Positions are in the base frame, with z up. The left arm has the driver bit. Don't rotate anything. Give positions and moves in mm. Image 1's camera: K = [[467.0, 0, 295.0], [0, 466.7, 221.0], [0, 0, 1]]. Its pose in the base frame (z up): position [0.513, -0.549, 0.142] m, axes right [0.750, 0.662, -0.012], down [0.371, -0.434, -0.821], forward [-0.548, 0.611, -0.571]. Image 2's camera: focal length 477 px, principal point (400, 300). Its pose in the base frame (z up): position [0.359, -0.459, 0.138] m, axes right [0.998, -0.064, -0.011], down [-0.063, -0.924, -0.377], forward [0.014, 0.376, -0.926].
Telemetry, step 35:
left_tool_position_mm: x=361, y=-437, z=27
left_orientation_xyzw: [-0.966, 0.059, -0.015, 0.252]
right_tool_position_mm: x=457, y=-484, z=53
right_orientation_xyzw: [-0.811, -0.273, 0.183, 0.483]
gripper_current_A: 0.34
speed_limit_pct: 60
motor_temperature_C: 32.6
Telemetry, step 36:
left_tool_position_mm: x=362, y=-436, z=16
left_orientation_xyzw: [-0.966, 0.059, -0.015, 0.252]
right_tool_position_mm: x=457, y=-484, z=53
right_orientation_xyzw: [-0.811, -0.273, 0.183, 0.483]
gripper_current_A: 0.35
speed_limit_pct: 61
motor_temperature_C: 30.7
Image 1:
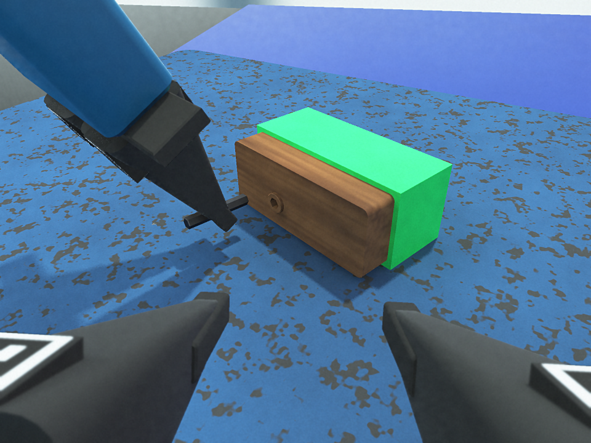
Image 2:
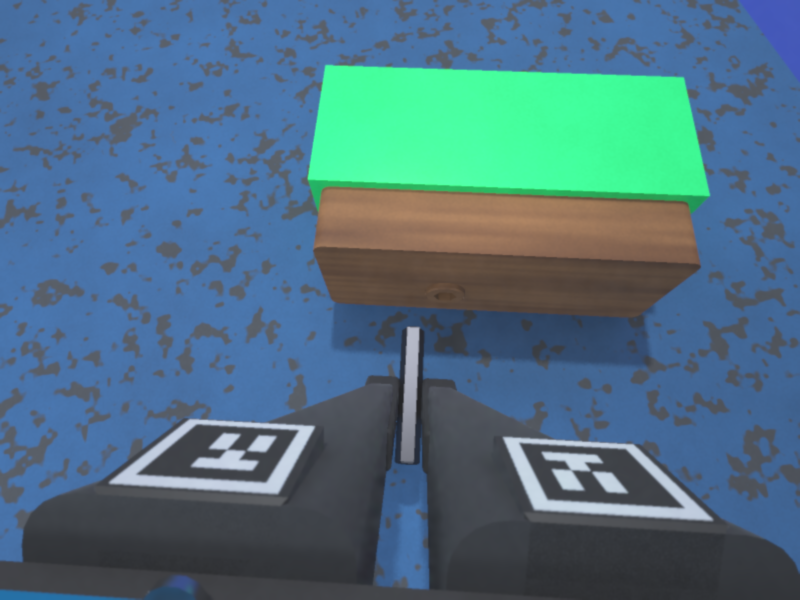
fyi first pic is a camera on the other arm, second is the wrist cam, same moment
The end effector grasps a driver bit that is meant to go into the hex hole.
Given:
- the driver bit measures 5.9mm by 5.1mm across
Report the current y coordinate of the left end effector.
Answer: -436
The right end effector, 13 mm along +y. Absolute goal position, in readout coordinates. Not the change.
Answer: x=457, y=-471, z=53
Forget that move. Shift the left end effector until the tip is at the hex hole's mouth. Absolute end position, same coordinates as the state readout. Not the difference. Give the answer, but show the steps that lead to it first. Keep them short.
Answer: Now at x=362, y=-436, z=16
Move by x=10, y=10, z=-4
x: 362 + 10 = 372
y: -436 + 10 = -426
z: 16 - 4 = 12
Answer: x=372, y=-426, z=12
